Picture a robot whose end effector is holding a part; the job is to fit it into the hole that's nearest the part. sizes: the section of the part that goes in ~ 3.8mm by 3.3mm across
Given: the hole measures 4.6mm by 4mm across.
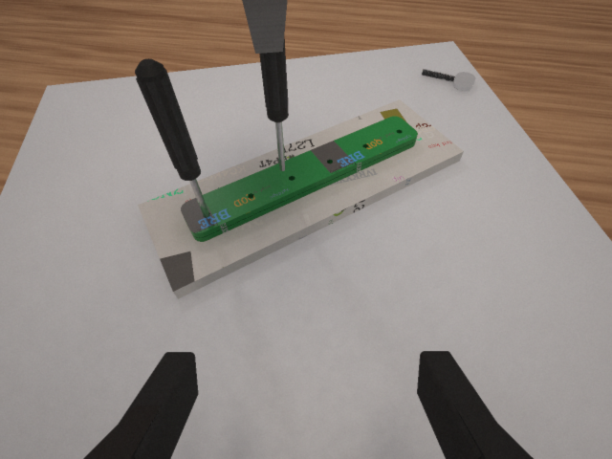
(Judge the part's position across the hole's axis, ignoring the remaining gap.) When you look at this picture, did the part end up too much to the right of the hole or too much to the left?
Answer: left
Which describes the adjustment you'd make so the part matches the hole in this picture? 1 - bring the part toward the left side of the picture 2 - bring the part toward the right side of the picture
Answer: 2
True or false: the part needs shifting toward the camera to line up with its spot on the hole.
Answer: False
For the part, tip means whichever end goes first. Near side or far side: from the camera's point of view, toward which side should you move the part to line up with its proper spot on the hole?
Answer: Far side
